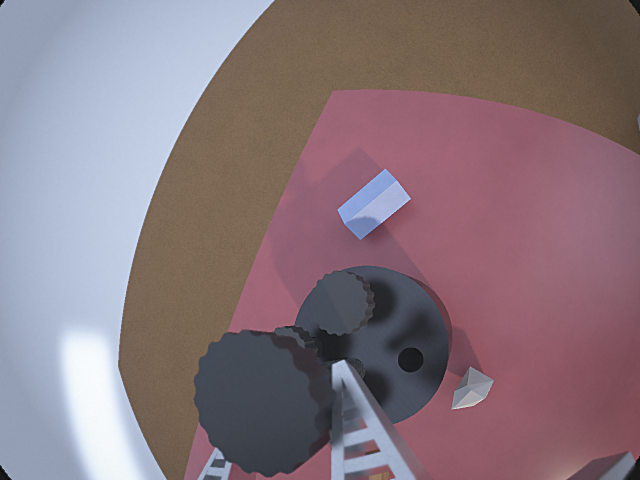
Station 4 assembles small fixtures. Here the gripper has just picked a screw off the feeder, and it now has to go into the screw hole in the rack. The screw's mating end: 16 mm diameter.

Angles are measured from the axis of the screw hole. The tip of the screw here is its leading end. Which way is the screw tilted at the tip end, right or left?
Left
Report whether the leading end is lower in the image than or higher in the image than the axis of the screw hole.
Higher
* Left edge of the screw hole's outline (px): (397, 359)
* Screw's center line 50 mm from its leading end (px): (310, 386)
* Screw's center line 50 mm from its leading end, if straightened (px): (291, 399)
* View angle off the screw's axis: 18°
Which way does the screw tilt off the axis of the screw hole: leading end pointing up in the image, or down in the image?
Down
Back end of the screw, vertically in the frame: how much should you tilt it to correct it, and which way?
8°, down
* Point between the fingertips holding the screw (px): (292, 386)
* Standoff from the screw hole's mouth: 38.8 mm
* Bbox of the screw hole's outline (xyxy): [397, 347, 423, 372]
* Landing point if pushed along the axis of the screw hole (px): (376, 356)
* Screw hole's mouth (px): (410, 359)
